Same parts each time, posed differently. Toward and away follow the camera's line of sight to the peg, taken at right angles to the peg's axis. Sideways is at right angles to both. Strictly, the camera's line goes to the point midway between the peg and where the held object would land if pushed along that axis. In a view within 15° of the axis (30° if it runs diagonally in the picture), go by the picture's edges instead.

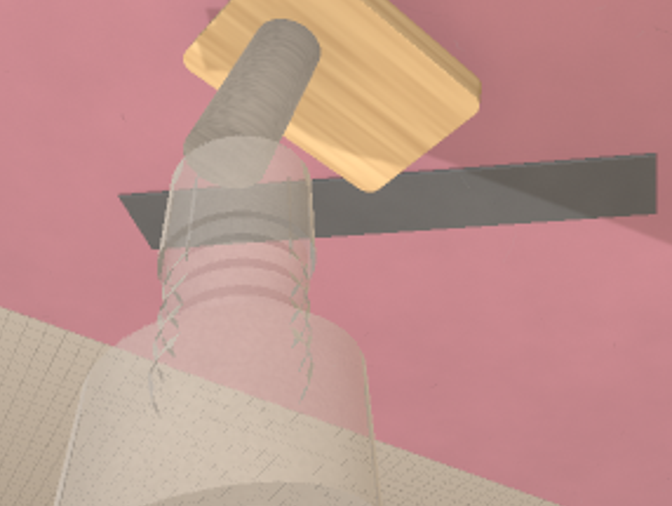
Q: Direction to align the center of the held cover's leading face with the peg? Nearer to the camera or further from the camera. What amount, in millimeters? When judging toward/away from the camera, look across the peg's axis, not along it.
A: Further, 7.4 mm
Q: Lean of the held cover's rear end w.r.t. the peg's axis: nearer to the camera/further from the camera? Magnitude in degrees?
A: Nearer, 10°

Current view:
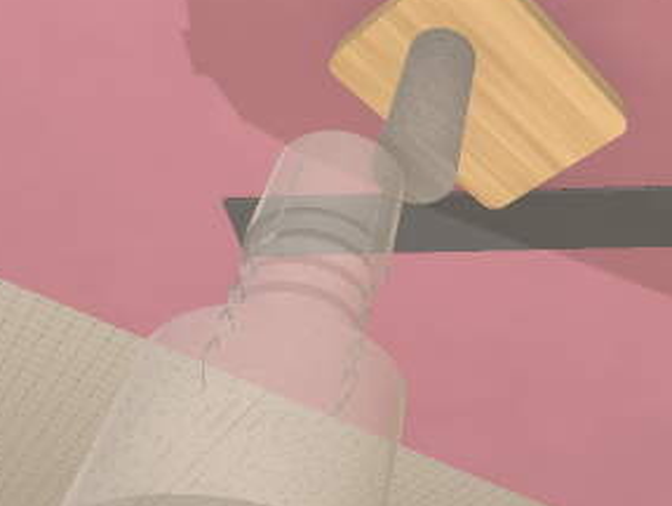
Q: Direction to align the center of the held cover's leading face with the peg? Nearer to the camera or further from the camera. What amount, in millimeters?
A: Nearer, 5.9 mm

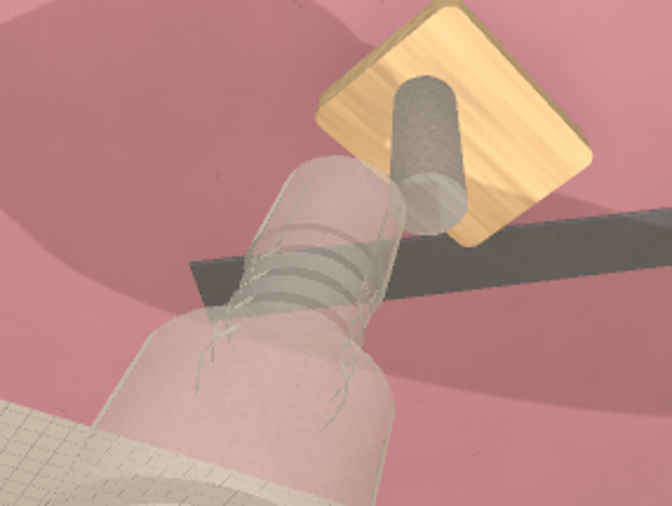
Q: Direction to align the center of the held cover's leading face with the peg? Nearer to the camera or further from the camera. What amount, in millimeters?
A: Further, 3.2 mm

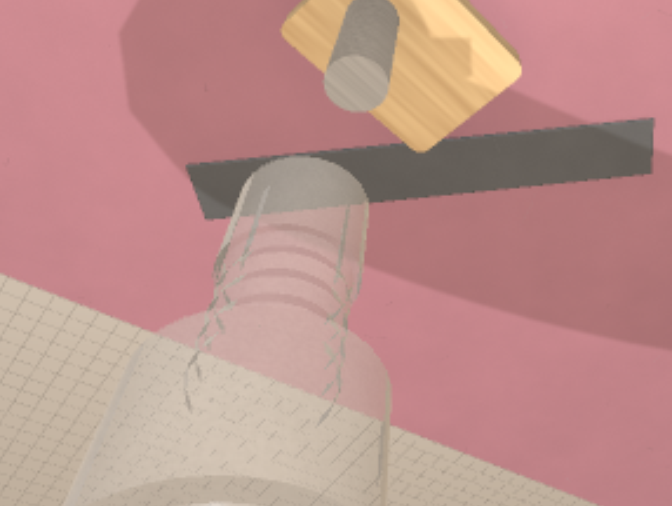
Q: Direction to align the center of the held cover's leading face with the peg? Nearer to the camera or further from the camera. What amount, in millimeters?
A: Nearer, 2.6 mm
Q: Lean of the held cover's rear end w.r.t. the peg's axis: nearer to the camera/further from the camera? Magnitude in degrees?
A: Nearer, 1°

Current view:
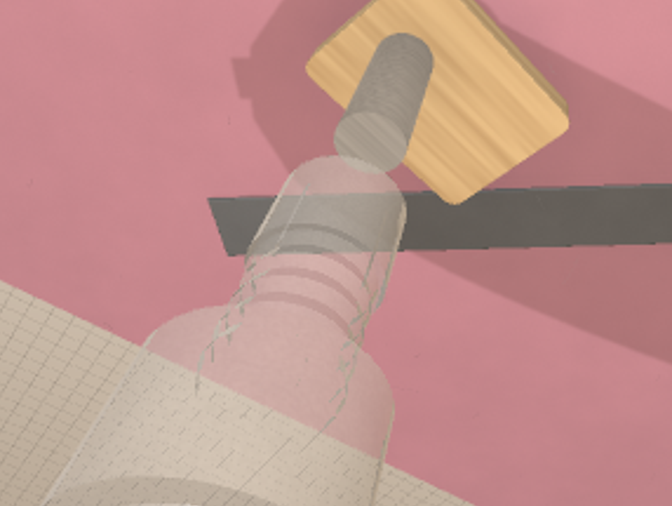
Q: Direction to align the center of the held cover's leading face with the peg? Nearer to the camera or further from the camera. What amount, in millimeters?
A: 0.0 mm
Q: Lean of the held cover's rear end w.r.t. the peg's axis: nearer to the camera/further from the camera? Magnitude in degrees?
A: 0°

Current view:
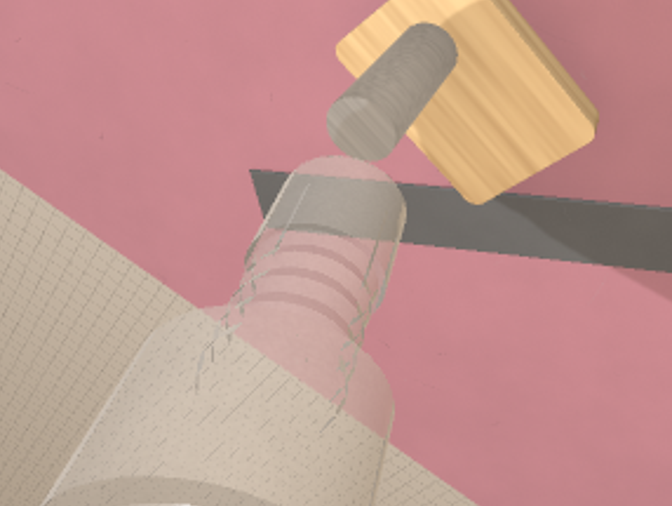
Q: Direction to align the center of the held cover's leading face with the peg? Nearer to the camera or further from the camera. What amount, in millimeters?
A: Nearer, 0.4 mm
